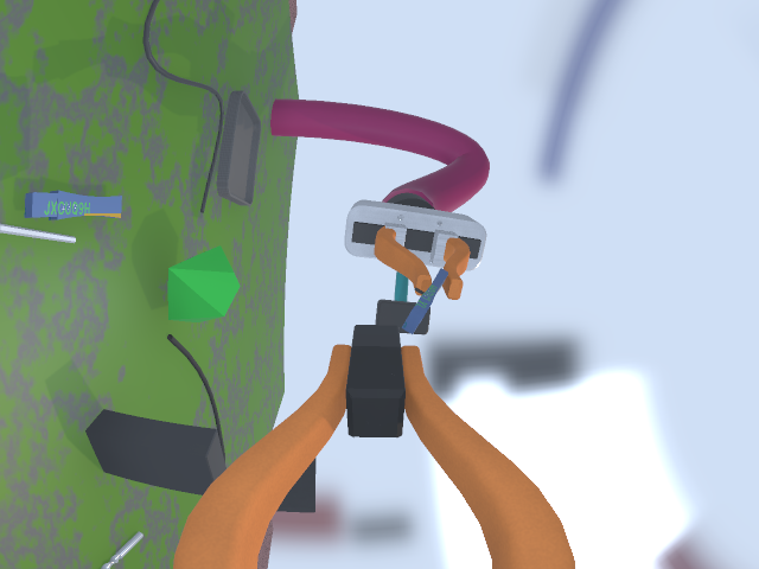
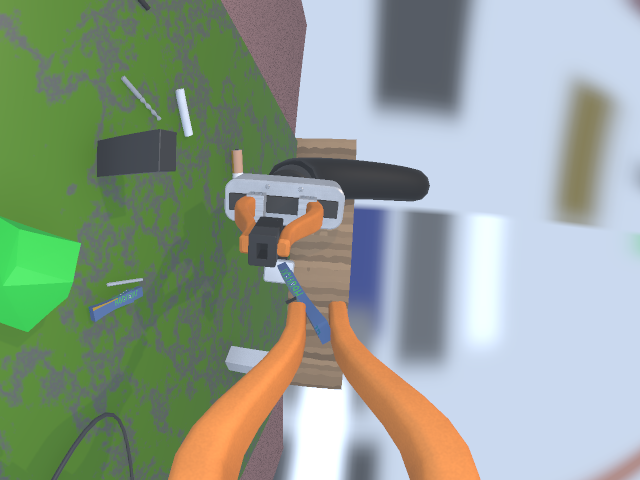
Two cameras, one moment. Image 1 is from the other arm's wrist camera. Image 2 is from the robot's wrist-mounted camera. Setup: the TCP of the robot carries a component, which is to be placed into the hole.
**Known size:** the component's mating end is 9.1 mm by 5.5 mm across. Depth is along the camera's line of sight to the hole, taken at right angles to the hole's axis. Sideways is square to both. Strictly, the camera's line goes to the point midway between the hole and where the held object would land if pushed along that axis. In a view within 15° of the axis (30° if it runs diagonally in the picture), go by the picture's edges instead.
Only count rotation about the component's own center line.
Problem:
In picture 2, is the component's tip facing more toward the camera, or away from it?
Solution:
Away
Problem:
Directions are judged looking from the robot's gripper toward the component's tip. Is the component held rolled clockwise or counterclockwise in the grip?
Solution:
Counterclockwise
